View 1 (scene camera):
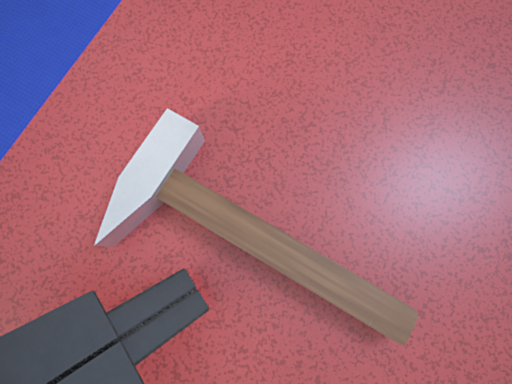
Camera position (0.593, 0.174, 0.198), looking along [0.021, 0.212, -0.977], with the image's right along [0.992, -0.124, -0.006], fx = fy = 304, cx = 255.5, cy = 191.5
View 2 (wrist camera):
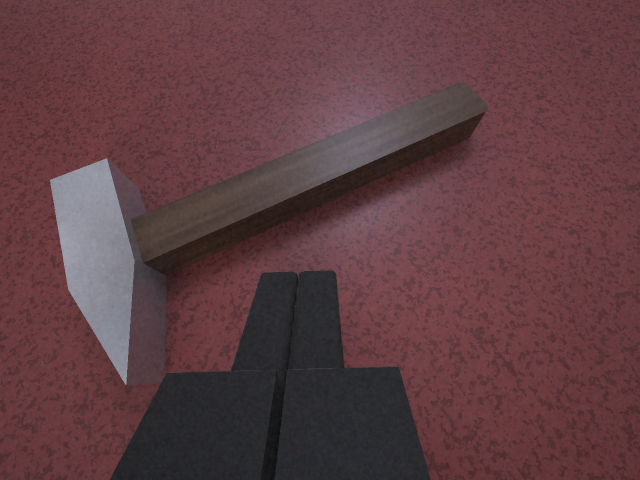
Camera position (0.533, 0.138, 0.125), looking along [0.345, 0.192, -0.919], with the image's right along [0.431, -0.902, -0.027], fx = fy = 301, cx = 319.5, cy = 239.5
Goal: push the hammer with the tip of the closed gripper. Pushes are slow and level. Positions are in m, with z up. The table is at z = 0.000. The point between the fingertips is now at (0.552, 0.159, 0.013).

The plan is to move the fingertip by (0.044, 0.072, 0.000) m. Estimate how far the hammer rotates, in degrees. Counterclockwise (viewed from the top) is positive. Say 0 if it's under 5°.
51

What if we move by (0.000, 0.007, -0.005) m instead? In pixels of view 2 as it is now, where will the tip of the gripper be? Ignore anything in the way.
(285, 288)

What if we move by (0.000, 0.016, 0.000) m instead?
(263, 274)

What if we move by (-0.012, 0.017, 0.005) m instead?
(240, 298)
